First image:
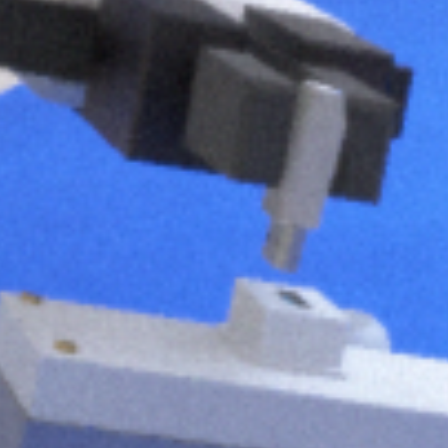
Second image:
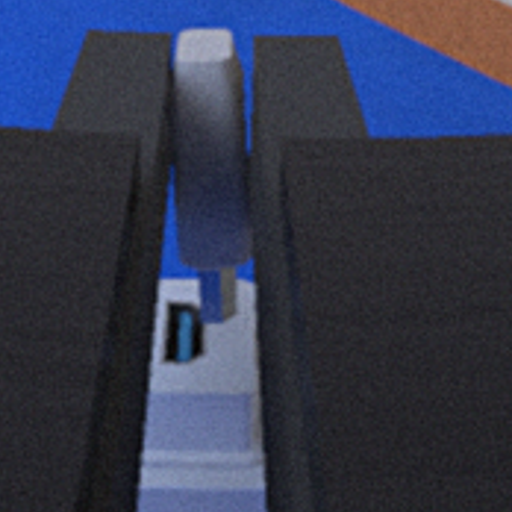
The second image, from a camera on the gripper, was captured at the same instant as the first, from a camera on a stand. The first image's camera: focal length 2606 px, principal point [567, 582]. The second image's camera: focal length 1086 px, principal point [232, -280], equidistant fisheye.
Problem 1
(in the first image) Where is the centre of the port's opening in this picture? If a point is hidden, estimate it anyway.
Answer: [292, 298]
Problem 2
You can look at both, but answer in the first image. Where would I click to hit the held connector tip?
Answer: [276, 264]
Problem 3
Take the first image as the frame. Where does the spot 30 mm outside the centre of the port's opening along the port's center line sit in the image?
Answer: [322, 150]
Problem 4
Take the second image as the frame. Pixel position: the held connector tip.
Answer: [219, 295]
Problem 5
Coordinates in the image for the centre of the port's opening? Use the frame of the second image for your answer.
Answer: [184, 332]
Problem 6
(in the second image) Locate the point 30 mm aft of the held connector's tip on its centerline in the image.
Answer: [207, 88]
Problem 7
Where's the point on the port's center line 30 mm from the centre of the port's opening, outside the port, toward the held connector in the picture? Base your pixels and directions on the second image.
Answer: [184, 133]
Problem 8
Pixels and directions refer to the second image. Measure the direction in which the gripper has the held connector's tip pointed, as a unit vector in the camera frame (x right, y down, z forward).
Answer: [0.05, 1.00, 0.05]
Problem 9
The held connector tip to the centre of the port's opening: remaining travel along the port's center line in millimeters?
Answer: 6.2 mm
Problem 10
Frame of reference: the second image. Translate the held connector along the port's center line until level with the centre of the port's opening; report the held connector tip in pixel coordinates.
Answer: [219, 333]
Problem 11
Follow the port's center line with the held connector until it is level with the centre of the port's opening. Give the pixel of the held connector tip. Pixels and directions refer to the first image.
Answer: [270, 295]
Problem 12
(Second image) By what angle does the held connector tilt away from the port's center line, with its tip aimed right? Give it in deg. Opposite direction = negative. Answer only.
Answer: 3.5
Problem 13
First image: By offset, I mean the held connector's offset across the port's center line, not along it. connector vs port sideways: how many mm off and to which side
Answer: 4.4 mm, left
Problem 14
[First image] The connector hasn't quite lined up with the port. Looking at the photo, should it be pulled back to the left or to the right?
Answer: It should be pulled back to the right.
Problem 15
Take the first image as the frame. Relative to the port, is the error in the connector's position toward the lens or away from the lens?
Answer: Toward the lens
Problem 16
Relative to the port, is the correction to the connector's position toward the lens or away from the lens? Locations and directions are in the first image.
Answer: Away from the lens
